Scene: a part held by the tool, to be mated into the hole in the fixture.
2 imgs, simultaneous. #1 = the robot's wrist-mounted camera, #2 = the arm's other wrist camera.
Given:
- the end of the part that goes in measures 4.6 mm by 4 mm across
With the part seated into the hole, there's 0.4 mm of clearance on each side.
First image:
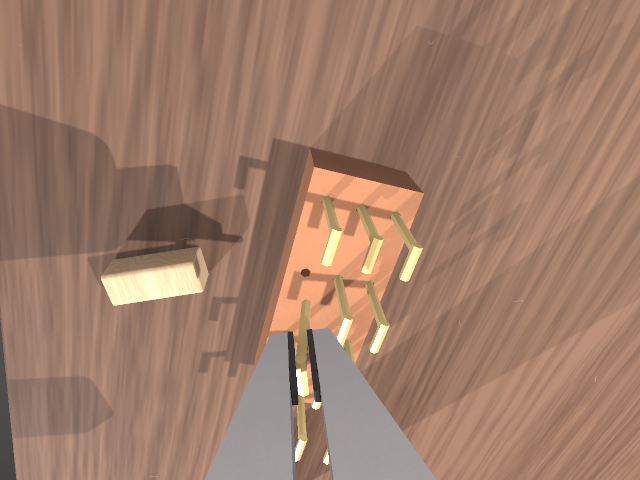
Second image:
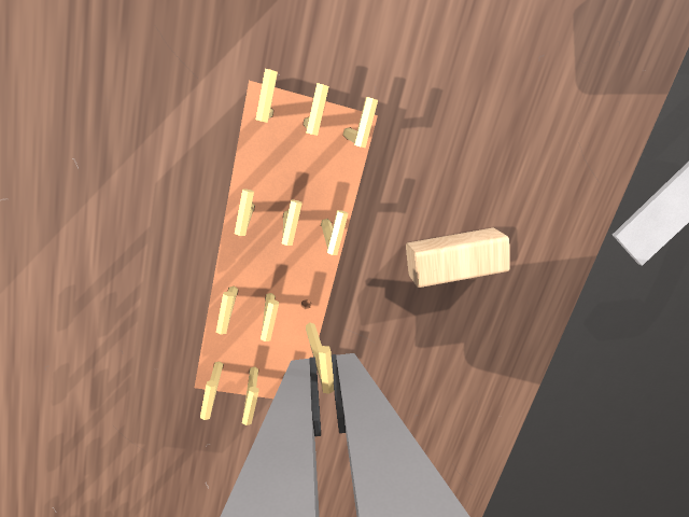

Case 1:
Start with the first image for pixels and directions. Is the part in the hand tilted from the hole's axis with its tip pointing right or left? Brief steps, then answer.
Tip at [306, 303]
30 mm back along its center line: [302, 346]
If it were straight, that would be at [310, 348]
The difference has a component of 7.6 px left
At about 2.54 px/mm, that's 7.6 / 2.54 = 3.0 mm
Its back end leans asin(3.0 / 30) = 6° that way, so its tip points right
=> Right
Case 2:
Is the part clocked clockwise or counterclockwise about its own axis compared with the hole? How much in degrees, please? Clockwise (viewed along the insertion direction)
Unclear from this view: somewhere between 16 degrees counterclockwise and 45 degrees counterclockwise. I'd look again from closer, or from another side.
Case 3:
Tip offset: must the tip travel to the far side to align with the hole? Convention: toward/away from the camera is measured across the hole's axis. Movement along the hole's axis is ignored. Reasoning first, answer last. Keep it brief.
The first image: tip at [306, 303], hole at [305, 272]
The second image: tip at [310, 326], hole at [306, 304]
Let g be the gap along the axis, d the offset away from the first image's camera, and s the offset to the right in the first image
s ≈ -0.9 mm
In the first image it looks 13.8 mm out along the axis: 0.53 g + 0.85 d = 13.8
In the second image it looks 9.6 mm out along the axis: 0.42 g - 0.9 d + 0.02 s = 9.6
Solving: g = 24.7 mm, d = 0.8 mm
=> No
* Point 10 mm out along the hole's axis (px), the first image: [306, 283]
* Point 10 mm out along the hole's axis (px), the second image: [306, 313]
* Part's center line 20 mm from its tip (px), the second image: [318, 352]
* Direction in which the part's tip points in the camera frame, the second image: [-0.22, -0.35, 0.91]
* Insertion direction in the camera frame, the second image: [-0.12, -0.33, 0.94]
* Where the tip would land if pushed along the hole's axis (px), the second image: [307, 302]
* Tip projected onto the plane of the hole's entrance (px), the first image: [303, 274]
